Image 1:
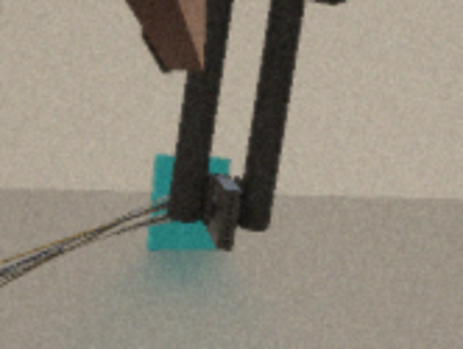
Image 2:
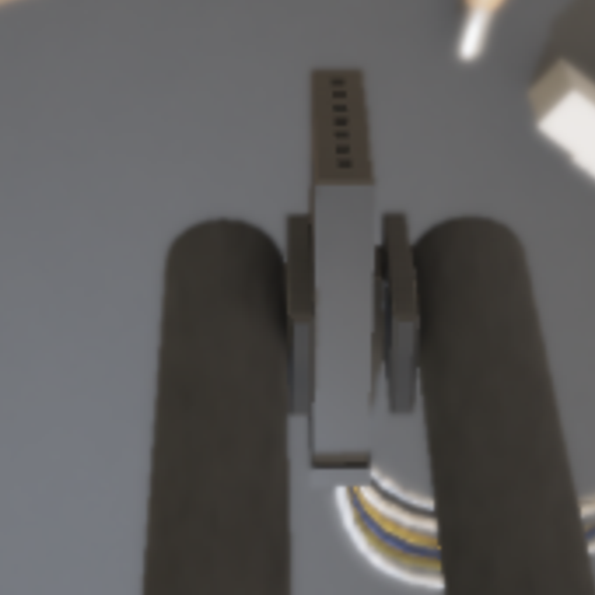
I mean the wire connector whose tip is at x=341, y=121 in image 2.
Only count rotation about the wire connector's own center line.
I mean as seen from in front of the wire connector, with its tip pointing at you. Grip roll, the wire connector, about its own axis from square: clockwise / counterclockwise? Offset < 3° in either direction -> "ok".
ok
